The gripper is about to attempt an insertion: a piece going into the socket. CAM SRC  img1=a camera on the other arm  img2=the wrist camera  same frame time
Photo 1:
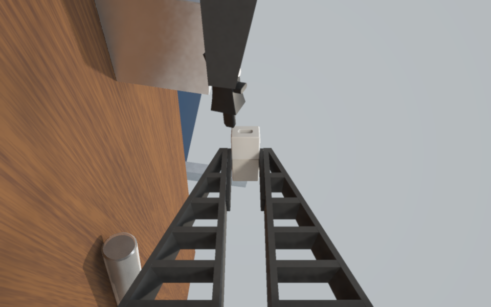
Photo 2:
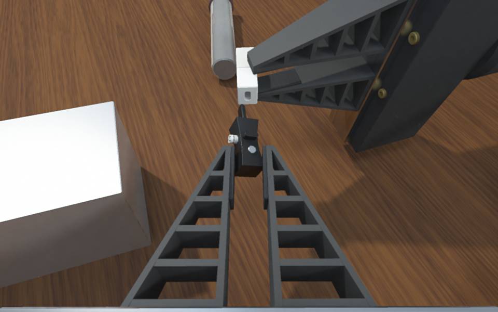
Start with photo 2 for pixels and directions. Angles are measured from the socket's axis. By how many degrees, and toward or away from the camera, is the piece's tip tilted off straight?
2 degrees, toward the camera.

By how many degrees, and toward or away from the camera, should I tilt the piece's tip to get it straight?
2 degrees, away from the camera.

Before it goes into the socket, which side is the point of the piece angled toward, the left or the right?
It's angled toward the left.

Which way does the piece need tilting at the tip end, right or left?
Right

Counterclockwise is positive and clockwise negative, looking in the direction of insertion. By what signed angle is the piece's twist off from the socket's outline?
-21°

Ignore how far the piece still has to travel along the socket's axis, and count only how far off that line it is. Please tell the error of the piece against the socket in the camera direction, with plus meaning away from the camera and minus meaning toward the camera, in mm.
+6.3 mm

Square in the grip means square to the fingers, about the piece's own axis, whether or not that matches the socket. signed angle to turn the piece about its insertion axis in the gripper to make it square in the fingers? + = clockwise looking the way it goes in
-22°

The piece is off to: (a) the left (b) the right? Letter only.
a

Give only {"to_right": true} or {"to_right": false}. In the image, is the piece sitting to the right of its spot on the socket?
{"to_right": false}
